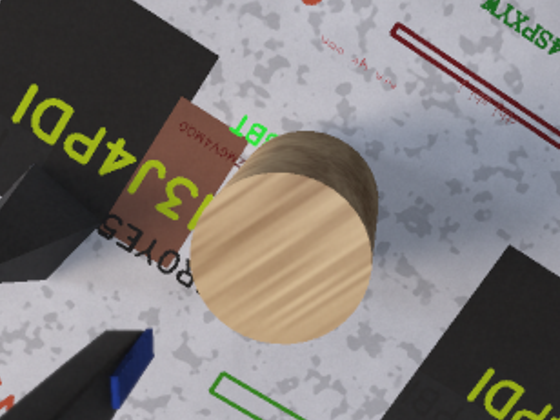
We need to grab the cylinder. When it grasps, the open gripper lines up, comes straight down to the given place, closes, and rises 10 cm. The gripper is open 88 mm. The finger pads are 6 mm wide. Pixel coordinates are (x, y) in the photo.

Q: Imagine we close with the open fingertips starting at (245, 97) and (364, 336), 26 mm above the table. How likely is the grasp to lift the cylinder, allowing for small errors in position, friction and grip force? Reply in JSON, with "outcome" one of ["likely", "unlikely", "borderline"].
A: {"outcome": "likely"}
